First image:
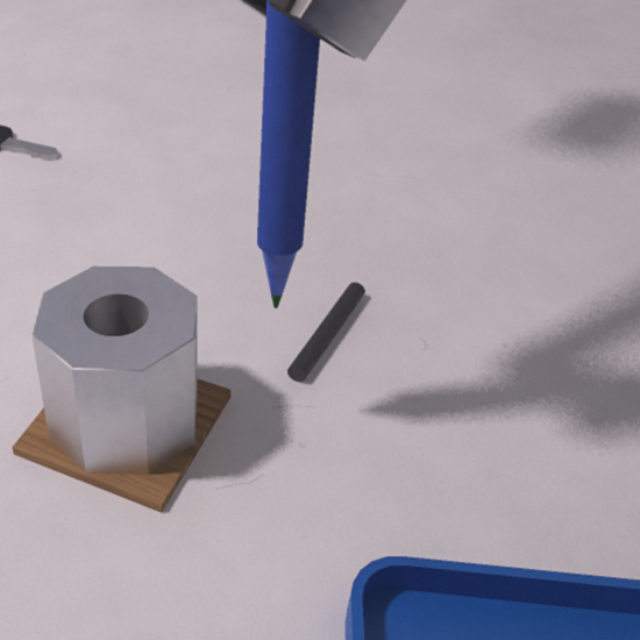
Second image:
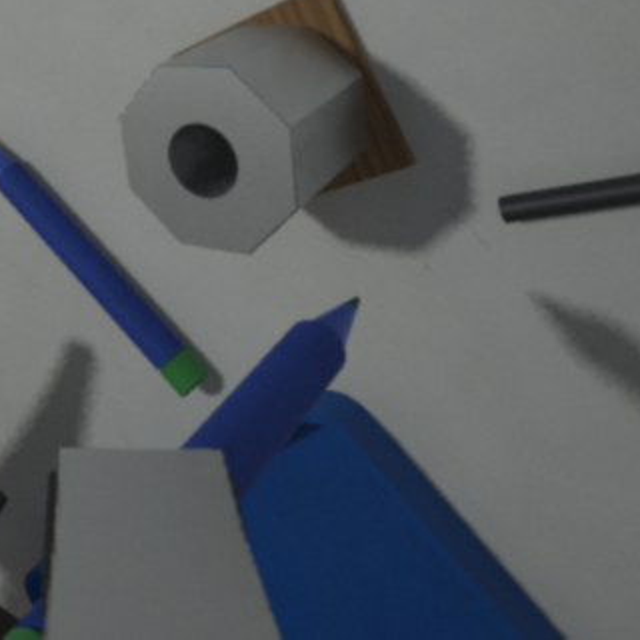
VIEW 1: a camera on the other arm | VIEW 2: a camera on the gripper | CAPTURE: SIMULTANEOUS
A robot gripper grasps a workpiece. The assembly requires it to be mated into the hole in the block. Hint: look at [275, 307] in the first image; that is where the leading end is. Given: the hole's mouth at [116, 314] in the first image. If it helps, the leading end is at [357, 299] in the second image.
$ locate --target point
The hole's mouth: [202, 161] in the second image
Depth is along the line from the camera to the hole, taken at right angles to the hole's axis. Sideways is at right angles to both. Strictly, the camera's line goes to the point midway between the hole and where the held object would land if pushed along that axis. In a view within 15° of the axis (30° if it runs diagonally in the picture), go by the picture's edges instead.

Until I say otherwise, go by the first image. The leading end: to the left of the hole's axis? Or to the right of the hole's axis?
Right

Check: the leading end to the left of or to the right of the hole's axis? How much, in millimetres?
Right, 41.7 mm

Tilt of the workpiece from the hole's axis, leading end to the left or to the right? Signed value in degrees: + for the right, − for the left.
1

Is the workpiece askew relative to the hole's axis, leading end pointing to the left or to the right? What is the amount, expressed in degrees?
Right, 1°
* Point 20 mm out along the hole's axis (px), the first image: [111, 253]
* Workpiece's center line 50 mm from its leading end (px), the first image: [286, 132]
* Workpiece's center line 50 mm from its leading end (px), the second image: [240, 437]
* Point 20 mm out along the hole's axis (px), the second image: [152, 194]
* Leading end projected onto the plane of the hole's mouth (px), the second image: [357, 298]
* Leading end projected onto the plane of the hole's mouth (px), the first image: [275, 307]
